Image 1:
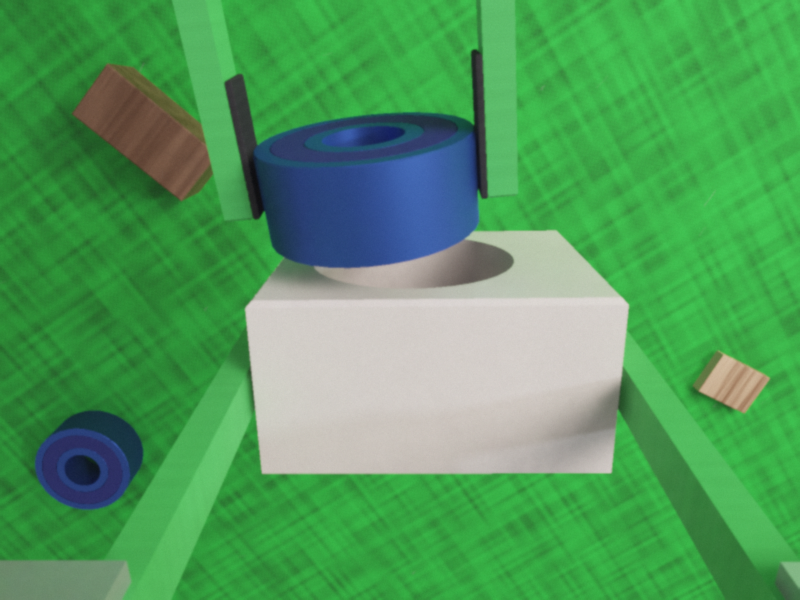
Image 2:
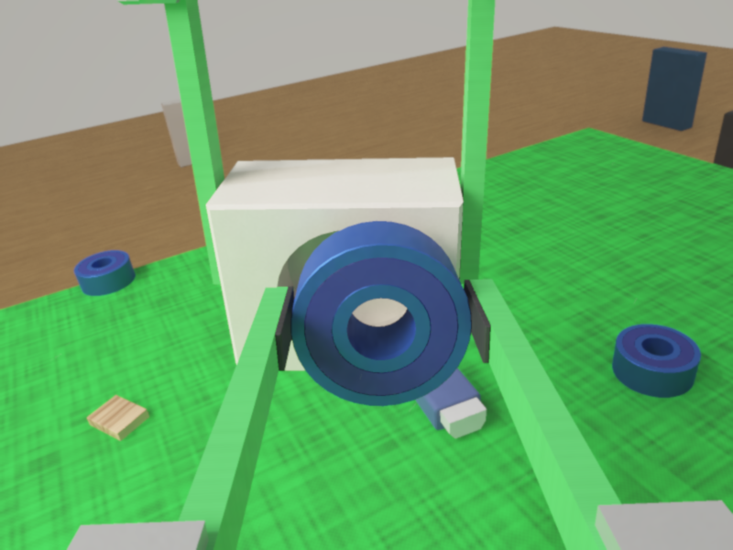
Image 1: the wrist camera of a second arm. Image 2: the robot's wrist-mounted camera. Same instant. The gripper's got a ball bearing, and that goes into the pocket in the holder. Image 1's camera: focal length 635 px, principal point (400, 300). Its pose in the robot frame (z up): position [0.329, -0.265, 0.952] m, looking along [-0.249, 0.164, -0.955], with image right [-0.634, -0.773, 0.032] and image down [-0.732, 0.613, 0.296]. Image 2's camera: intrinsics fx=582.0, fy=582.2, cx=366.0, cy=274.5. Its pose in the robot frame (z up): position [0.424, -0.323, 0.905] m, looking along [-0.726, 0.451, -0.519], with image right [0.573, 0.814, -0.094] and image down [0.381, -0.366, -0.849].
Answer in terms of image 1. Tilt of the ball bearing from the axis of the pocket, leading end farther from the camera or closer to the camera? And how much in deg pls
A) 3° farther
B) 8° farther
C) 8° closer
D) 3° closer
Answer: B

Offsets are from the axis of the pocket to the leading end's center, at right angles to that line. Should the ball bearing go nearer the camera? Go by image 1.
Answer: No
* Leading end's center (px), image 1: (374, 224)
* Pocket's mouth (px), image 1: (413, 258)
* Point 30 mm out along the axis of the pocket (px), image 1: (411, 125)
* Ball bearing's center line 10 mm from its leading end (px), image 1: (369, 180)
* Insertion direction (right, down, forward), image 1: [0.02, 0.95, 0.32]
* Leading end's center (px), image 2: (378, 298)
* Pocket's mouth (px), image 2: (352, 299)
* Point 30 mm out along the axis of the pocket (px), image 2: (343, 362)
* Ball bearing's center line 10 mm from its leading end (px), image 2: (379, 313)
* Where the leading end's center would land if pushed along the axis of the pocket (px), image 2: (379, 281)
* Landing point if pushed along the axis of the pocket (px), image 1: (376, 266)
